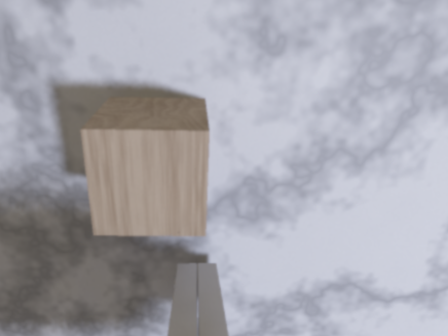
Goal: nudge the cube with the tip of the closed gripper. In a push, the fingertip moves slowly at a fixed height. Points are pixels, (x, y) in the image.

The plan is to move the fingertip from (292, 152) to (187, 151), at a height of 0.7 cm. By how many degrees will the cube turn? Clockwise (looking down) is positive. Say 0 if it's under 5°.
0
